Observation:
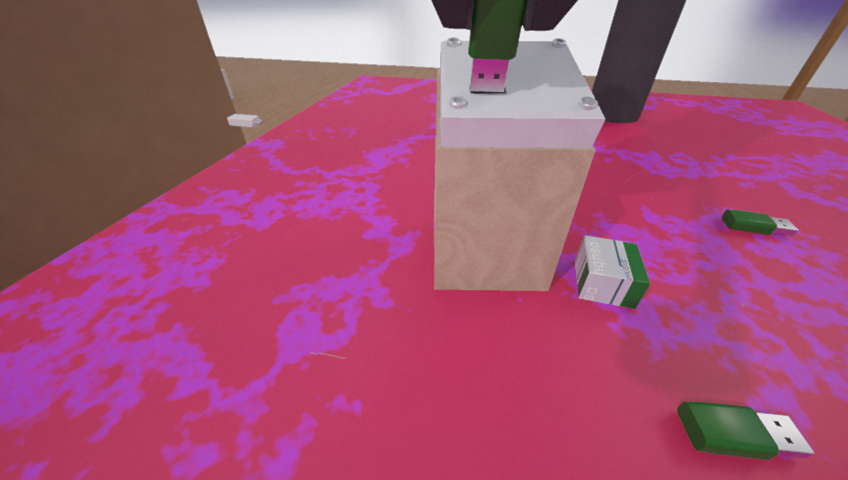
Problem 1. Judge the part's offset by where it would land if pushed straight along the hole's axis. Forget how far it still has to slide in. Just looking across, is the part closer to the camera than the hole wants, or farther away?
closer
